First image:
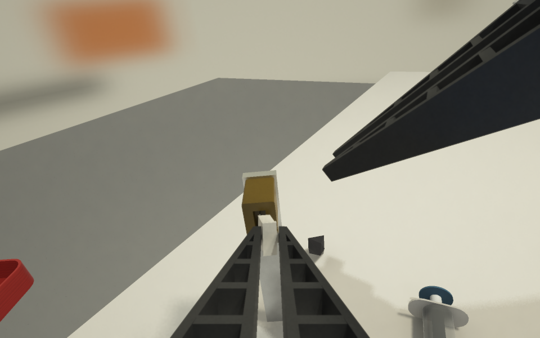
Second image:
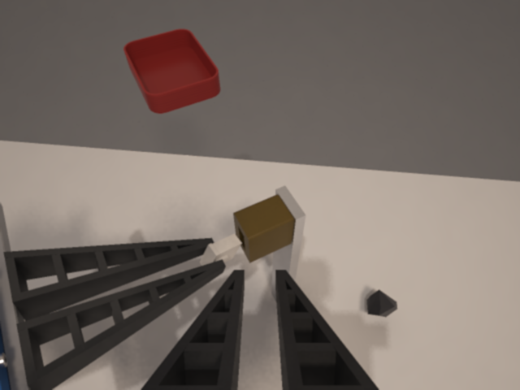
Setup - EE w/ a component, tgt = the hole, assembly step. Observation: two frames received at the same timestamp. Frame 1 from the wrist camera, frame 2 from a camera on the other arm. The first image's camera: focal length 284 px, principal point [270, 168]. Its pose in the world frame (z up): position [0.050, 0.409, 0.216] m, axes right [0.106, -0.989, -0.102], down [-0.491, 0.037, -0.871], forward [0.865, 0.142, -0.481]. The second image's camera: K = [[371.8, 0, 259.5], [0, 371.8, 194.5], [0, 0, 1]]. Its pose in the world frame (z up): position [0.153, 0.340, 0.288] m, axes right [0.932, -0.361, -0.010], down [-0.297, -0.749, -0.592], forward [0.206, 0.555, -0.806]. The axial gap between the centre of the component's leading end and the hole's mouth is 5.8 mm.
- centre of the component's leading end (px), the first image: [264, 228]
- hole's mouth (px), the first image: [260, 222]
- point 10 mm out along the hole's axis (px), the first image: [260, 233]
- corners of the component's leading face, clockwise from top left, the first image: [257, 215], [269, 214], [270, 241], [258, 242]
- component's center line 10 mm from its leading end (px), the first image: [267, 234]
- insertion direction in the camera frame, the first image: [0.00, -0.48, 0.87]
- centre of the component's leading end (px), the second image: [233, 246]
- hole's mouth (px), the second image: [241, 238]
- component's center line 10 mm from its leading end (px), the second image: [219, 253]
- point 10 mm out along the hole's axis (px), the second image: [225, 246]
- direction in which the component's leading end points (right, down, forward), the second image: [0.71, -0.28, 0.65]
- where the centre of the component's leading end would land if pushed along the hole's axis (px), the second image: [243, 241]
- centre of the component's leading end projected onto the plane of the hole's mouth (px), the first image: [264, 221]
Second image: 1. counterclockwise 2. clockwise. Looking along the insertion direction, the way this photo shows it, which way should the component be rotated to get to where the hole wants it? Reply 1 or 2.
1
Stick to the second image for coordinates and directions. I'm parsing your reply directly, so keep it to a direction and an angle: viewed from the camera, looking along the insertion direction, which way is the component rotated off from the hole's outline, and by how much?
clockwise 6.8°
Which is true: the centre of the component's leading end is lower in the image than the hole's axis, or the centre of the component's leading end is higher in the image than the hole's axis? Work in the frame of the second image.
lower
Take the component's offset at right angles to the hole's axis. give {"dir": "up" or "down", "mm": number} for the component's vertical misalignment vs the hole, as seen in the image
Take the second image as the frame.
{"dir": "down", "mm": 1.9}
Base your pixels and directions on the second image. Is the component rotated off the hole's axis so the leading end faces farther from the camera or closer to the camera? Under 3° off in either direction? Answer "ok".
farther
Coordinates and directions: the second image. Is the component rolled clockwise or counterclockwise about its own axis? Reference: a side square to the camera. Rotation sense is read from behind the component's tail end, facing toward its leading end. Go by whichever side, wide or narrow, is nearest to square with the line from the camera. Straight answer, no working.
counterclockwise
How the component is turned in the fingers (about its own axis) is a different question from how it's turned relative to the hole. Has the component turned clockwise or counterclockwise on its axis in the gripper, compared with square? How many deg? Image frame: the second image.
1.2° counterclockwise
